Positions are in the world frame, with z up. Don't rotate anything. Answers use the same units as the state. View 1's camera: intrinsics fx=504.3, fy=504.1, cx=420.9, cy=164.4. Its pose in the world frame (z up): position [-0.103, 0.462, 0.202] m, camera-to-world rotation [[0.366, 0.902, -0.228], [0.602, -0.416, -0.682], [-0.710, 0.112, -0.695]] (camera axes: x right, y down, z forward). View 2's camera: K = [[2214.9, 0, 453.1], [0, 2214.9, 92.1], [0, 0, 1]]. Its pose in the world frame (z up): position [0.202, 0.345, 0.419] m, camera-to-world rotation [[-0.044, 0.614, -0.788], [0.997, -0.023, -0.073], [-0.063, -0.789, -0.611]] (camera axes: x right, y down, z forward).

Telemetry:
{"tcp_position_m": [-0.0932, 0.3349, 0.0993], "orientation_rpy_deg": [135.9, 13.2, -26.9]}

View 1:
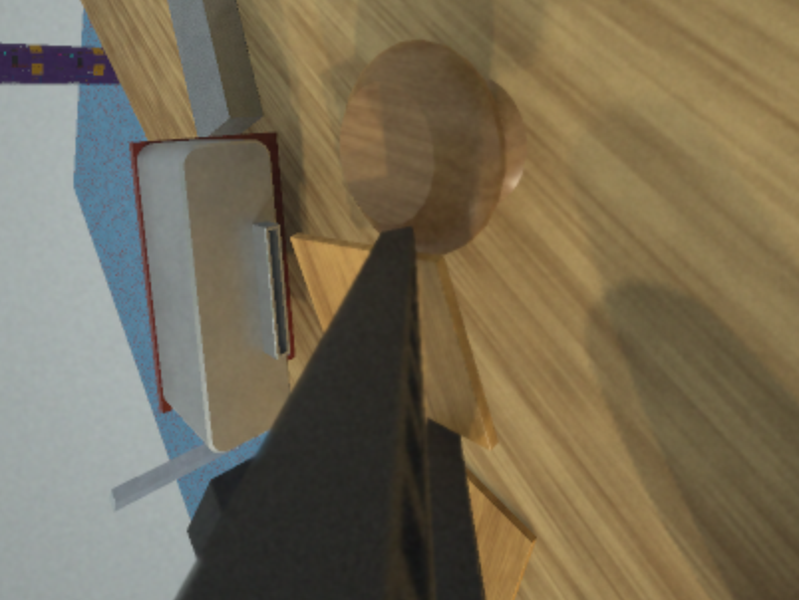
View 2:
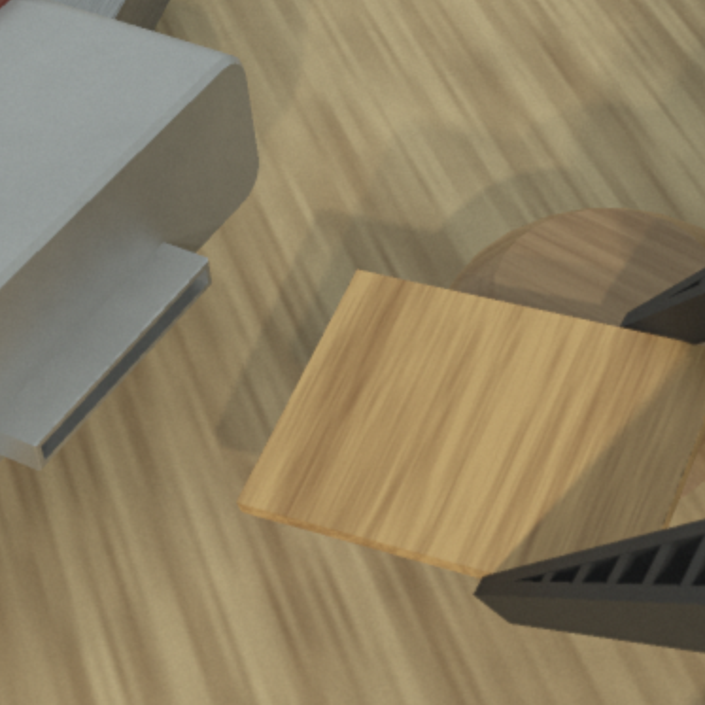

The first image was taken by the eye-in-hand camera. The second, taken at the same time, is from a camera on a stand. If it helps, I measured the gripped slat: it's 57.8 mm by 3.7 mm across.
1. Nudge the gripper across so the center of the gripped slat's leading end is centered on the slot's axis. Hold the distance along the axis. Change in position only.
[0.0055, -0.0028, -0.0043]
